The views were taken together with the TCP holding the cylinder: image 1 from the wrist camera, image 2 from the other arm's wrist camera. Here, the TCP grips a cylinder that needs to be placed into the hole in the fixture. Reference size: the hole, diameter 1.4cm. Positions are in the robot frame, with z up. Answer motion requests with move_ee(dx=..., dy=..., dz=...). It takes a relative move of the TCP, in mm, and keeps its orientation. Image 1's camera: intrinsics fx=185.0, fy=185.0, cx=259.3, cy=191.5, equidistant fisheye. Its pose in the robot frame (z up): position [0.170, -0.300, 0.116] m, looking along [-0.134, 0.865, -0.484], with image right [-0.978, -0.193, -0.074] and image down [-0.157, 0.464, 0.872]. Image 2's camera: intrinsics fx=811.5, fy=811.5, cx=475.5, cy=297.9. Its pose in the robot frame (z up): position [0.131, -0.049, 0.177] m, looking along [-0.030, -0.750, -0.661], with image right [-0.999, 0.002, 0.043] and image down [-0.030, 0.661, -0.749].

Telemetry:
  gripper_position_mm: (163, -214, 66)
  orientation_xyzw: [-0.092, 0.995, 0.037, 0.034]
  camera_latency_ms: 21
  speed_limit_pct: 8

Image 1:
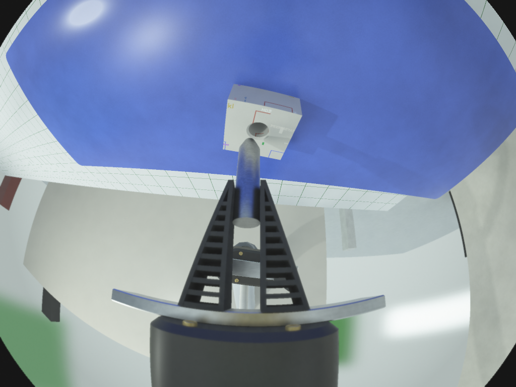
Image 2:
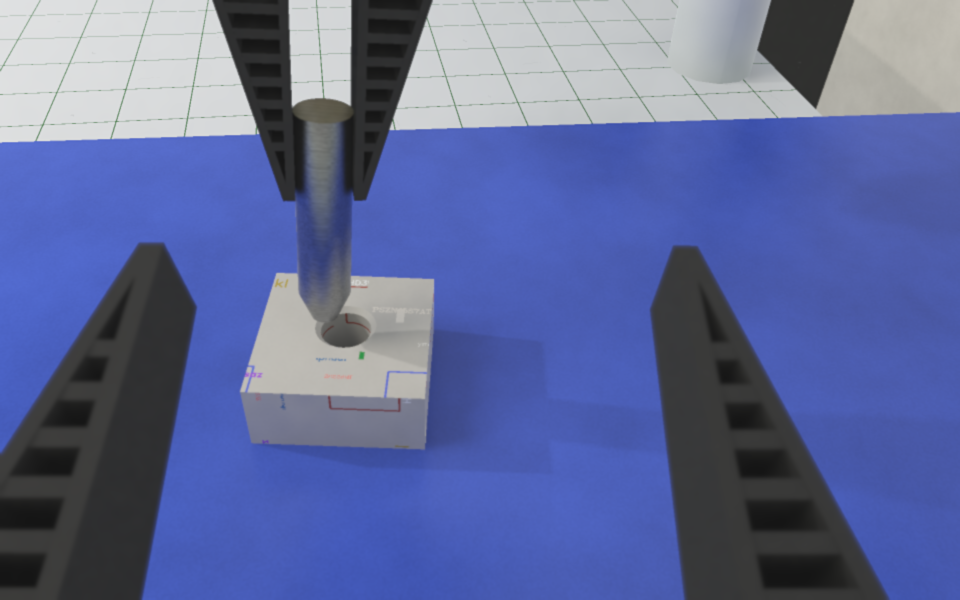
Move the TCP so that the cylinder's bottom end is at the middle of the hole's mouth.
move_ee(dx=-5, dy=-4, dz=-8)
